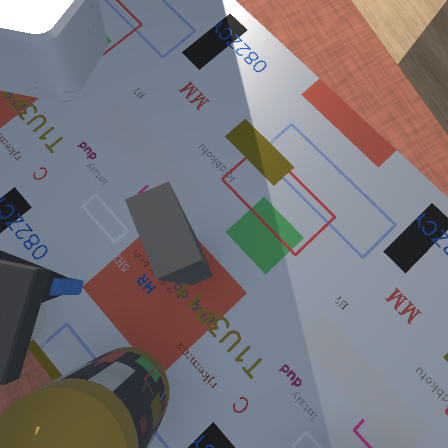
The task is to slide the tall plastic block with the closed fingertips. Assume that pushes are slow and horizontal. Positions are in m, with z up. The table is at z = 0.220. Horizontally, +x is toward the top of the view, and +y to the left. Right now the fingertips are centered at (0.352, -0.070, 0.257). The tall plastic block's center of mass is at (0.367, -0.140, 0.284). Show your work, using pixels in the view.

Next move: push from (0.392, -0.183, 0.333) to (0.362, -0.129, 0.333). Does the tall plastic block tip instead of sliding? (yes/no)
Center of mass: (184, 251)
Path: (287, 171) to (138, 251)
The push is 0.113 m up, and the edge of the base is 0.008 m past the center of mass.
Tipping takes table friction over about 0.1, and most tables have more.
Answer: yes
